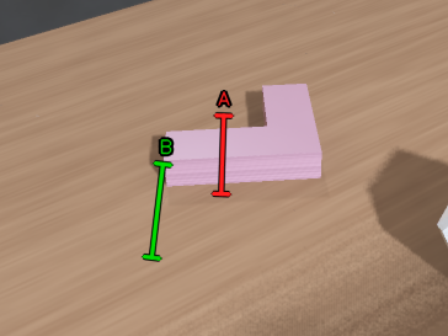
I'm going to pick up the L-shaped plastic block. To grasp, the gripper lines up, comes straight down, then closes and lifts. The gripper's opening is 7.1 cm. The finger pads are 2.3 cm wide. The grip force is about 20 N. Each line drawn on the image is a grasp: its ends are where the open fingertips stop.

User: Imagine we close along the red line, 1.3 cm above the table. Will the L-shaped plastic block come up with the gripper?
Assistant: Yes.
